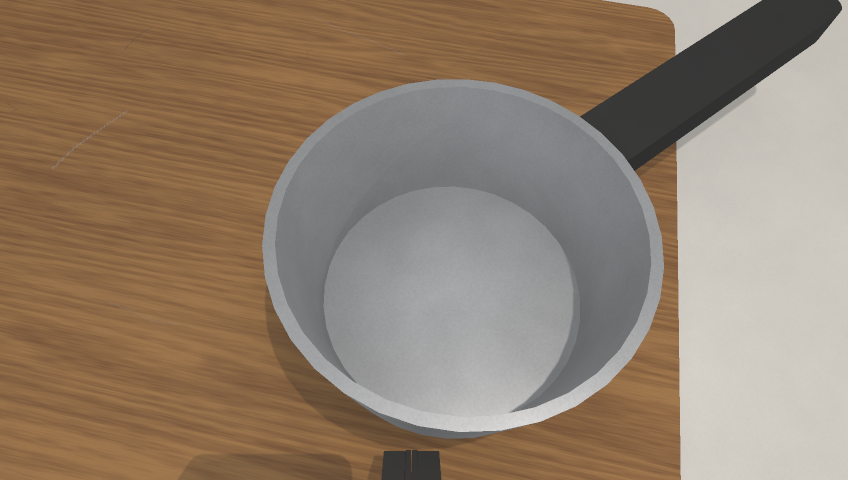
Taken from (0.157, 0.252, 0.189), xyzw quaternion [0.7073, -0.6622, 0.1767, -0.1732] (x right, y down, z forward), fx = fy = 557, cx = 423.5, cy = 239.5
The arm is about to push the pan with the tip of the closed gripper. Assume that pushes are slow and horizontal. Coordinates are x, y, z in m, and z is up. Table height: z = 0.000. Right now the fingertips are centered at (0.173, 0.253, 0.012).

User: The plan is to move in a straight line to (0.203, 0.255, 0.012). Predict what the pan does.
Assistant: It slides, and turns clockwise by about 5° (seen from above).

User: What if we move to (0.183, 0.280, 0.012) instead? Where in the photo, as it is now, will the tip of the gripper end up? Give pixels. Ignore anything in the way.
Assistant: (324, 437)

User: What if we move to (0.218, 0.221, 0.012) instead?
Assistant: (517, 340)

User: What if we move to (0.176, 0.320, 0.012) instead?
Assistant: (189, 456)

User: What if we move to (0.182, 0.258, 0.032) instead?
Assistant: (395, 435)

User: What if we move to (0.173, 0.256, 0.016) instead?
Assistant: (403, 478)

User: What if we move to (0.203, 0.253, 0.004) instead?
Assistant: (417, 386)
